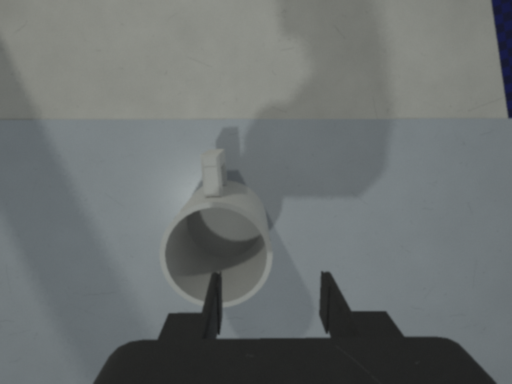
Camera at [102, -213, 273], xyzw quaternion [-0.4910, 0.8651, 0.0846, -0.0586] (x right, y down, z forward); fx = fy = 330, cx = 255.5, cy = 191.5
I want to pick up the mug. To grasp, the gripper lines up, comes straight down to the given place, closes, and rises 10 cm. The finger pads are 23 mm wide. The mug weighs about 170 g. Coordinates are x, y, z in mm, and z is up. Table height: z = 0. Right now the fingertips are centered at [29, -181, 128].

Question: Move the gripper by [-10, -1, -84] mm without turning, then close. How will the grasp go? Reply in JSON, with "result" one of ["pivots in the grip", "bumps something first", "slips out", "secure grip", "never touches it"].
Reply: {"result": "secure grip"}

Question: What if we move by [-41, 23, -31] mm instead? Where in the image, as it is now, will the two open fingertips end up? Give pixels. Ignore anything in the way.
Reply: [230, 339] and [308, 338]
